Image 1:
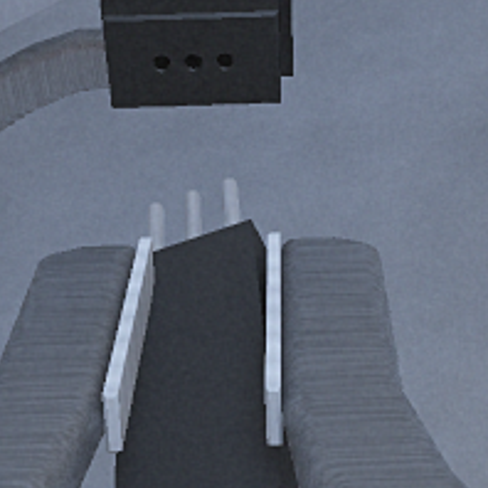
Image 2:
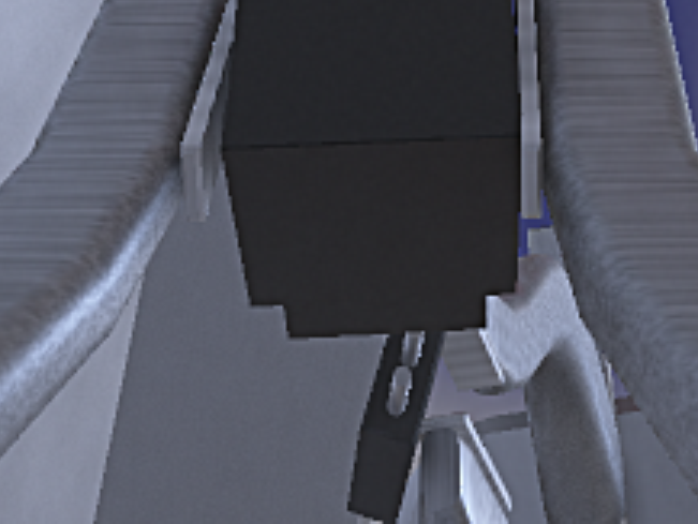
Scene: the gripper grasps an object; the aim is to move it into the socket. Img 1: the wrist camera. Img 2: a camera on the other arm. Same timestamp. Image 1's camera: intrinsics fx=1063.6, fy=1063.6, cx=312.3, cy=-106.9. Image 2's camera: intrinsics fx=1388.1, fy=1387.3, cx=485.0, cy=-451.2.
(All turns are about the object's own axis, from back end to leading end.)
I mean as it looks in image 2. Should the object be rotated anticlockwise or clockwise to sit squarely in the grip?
anticlockwise
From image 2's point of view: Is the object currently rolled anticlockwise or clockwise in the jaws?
clockwise
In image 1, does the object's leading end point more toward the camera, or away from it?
away
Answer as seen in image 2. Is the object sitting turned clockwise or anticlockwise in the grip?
clockwise
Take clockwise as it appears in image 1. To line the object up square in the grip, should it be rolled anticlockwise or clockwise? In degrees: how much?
17° clockwise
